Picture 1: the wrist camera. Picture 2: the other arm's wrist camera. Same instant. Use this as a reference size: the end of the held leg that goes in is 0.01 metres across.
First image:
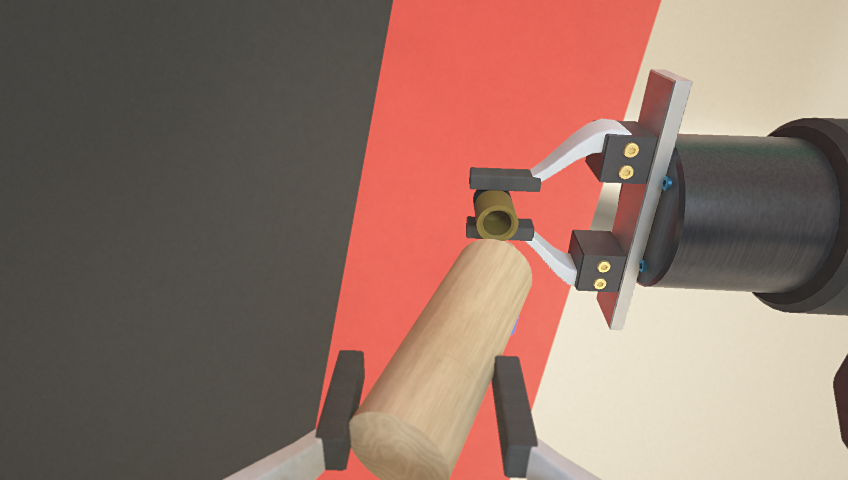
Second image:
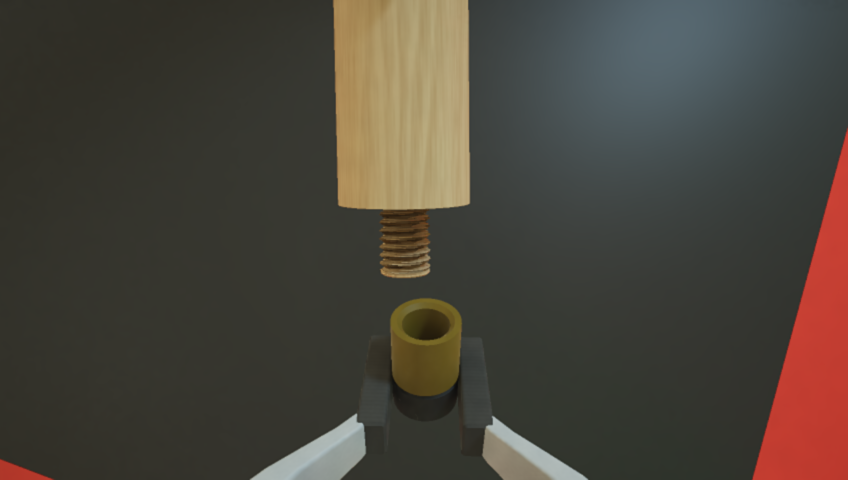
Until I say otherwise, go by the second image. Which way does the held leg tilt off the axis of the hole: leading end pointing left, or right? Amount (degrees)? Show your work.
Leading end at x=405, y=272
30 mm back along its center line: x=403, y=115
If it were straight, that would be at x=403, y=121
The difference has a component of 1.6 px left
At about 5.7 px/mm, that's 1.6 / 5.7 = 0.3 mm
Its back end leans asin(0.3 / 30) = 1° that way, so its leading end points right
So: Right, 1°
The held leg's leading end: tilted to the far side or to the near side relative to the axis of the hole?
Near side
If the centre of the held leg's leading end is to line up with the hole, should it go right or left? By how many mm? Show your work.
Leading end at x=405, y=272, hole at x=426, y=320
Gap along the axis ≈ 13.2 mm
Pushed straight in, it lands at x=406, y=324
Its miss has a component of 19.9 px left
Scale that way ≈ 4.71 px/mm
Offset = 19.9 / 4.71 = 4.2 mm
So: Right, 4.2 mm
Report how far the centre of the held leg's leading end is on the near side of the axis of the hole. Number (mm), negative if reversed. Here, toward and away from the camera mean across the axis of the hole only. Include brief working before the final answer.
The second image: leading end at x=405, y=272, hole at x=426, y=320
The first image: leading end at x=504, y=252, hole at x=497, y=224
Let g be the gap along the axis, d the offset away from the second image's camera, and s the offset to the right in the second image
s ≈ -4.2 mm
In the second image it looks 9.2 mm out along the axis: 0.76 g + 0.65 d + 0.02 s = 9.2
In the first image it looks 0.1 mm across the axis (right is positive): -0.97 d + 0.25 s = 0.1
Solving: g = 13.2 mm, d = -1.2 mm
So: 1.2
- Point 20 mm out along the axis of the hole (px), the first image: x=503, y=252
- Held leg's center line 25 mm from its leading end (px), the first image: x=483, y=292
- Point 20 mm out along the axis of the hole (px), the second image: x=427, y=239
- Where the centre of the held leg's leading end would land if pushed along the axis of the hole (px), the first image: x=500, y=234
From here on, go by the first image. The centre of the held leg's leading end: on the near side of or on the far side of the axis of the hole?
Far side
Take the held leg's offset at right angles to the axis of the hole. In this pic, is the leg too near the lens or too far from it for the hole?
Too far
